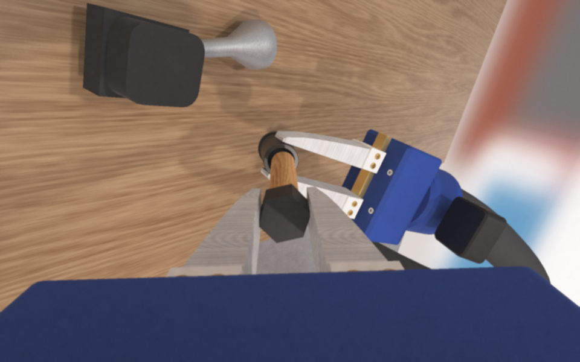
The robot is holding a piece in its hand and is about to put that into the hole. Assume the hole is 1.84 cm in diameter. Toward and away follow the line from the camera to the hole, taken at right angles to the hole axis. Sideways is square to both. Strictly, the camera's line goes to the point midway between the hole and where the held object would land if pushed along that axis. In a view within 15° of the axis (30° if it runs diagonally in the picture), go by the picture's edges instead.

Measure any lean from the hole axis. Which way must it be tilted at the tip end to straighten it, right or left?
left
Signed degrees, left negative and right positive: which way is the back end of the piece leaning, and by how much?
-6°
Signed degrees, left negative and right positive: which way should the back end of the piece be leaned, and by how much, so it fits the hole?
+6°
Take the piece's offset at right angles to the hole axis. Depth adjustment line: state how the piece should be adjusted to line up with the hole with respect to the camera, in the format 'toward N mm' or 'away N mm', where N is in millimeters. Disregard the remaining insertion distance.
away 2 mm
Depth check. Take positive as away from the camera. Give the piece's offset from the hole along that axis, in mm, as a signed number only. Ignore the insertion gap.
-2
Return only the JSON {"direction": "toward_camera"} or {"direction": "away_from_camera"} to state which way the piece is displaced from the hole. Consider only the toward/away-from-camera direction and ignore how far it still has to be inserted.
{"direction": "toward_camera"}
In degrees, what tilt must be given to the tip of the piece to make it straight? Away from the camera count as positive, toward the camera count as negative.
-5°
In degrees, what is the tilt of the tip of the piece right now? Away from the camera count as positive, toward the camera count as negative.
+5°
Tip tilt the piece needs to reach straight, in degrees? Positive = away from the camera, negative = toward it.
-5°
